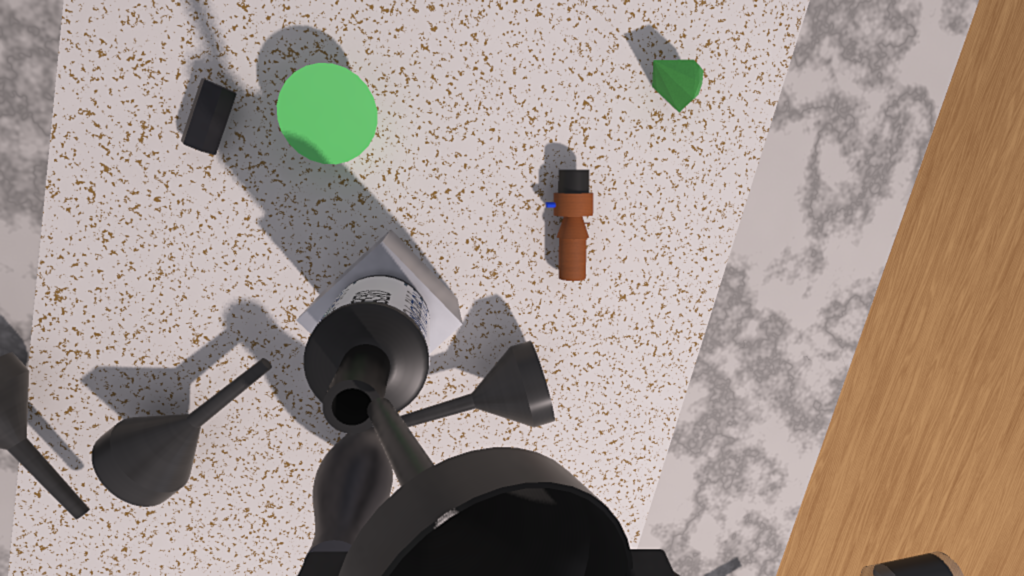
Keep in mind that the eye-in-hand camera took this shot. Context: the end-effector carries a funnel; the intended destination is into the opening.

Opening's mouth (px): (352, 407)
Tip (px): (379, 409)
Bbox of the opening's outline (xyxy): [331, 388, 372, 425]
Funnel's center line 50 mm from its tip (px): (443, 520)
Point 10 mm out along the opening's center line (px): (346, 424)
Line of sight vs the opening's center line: 25°
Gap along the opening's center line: 7 mm
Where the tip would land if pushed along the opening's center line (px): (382, 398)
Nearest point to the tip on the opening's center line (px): (348, 418)
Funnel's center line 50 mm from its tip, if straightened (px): (350, 540)

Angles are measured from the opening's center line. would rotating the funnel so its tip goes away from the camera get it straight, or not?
no

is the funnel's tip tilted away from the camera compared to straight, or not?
yes

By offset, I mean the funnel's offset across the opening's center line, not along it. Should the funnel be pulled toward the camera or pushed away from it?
pushed

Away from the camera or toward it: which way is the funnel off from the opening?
toward

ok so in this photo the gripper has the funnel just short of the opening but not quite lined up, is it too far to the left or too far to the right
too far to the right

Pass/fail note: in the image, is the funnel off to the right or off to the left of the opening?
Off to the right
